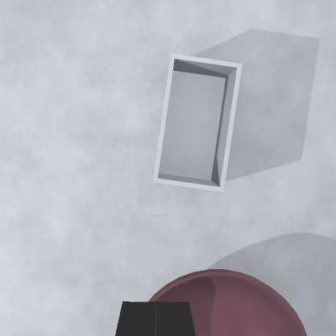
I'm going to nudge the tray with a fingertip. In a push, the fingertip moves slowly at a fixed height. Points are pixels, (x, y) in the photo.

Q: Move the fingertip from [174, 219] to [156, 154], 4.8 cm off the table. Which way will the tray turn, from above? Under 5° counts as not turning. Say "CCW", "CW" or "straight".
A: CW
